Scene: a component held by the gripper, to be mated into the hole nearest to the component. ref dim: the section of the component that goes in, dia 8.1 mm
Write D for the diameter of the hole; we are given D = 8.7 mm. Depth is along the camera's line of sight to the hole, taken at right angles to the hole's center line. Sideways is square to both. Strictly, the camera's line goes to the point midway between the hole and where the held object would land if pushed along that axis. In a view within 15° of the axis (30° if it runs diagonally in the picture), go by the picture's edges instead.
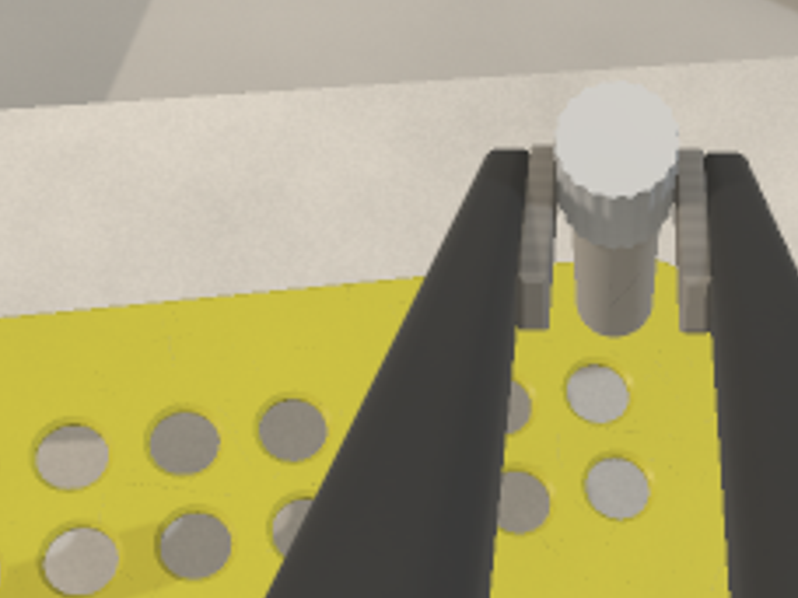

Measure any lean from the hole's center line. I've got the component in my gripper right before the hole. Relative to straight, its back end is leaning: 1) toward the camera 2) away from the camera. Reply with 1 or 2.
1
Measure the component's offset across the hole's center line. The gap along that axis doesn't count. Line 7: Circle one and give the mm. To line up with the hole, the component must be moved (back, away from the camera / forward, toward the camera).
Forward, toward the camera, 4.5 mm
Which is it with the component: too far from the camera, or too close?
Too far from the camera, 4.5 mm.
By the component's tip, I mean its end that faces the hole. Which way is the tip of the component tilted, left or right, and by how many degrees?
Right, 6.3 degrees
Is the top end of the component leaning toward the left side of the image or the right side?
Left side
